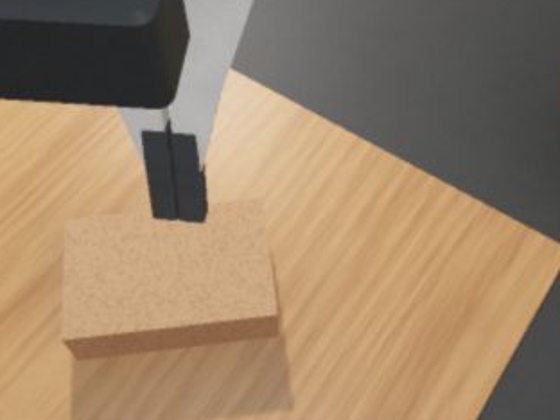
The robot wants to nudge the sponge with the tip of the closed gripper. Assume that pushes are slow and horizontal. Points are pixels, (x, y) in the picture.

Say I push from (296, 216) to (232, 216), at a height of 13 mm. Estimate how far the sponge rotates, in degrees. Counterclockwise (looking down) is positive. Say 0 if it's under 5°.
16

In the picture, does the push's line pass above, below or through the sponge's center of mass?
Above it

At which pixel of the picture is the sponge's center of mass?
(172, 277)
